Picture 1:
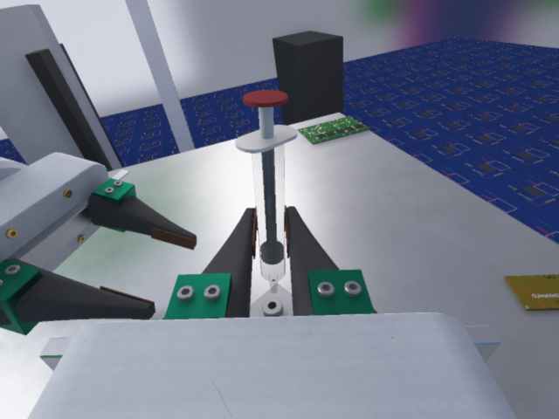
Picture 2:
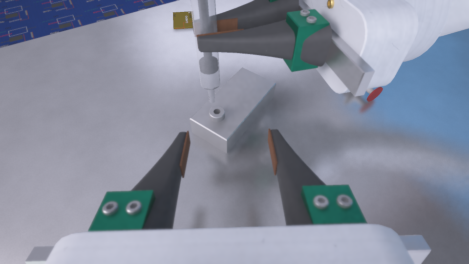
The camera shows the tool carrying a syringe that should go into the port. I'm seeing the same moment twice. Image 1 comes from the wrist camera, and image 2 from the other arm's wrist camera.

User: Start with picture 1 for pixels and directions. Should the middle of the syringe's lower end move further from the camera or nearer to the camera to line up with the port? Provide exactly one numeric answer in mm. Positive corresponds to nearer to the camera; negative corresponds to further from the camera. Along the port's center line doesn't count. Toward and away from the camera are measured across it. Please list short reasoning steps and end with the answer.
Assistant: Picture 1: tip at (274, 290), port at (272, 305)
Picture 2: tip at (212, 101), port at (217, 111)
Let g be the gap along the axis, d the offset away from picture 1's camera, and s the offset to the right in picture 1
s ≈ 2.9 mm
In picture 1 it looks 7.3 mm out along the axis: 0.59 g + 0.81 d - 0.01 s = 7.3
In picture 2 it looks 7.5 mm out along the axis: 0.64 g - 0.26 d + 0.72 s = 7.5
Solving: g = 9.4 mm, d = 2.2 mm
=> 2.2
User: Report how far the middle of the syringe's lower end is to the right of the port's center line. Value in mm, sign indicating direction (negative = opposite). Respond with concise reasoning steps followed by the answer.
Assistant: Tip at (274, 290), port at (272, 305)
Gap along the axis ≈ 9.3 mm
Pushed straight in, it lands at (276, 300)
Its miss has a component of 5.1 px to the right
Scale that way ≈ 1.73 px/mm
Offset = 5.1 / 1.73 = 2.9 mm
=> 2.9
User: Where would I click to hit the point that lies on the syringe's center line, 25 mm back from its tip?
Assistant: (272, 259)
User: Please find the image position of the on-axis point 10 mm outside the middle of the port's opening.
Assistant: (269, 294)
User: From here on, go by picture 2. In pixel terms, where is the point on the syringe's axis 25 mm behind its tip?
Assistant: (209, 72)
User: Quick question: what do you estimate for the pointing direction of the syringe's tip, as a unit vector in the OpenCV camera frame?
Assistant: [0.01, 0.67, 0.74]
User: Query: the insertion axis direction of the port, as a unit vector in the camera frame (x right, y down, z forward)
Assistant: [-0.02, 0.58, 0.81]
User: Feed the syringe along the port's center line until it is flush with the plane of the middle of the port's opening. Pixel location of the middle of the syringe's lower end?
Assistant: (212, 109)
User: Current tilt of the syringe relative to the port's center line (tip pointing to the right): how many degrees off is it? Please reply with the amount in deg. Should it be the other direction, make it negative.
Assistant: 1
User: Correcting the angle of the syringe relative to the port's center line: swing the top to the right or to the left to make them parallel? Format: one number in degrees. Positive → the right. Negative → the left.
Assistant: 1
